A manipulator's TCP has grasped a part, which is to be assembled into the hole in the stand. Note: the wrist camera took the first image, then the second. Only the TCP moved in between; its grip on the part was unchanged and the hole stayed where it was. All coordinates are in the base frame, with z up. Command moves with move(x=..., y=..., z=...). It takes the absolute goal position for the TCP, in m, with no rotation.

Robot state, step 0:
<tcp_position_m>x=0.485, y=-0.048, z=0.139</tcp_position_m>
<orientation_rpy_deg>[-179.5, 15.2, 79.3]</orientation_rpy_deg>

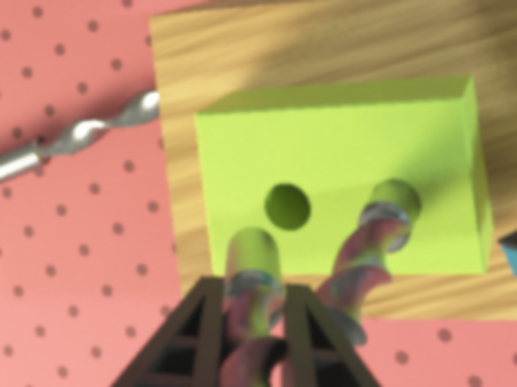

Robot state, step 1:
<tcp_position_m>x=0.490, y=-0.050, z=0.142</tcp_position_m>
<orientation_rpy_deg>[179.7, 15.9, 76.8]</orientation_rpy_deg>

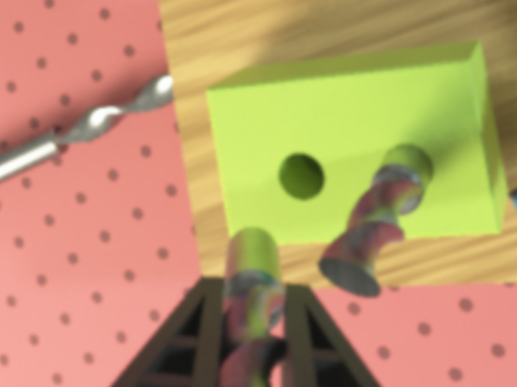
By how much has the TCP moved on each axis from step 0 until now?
x=0.005, y=-0.002, z=0.003

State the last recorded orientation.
[179.7, 15.9, 76.8]
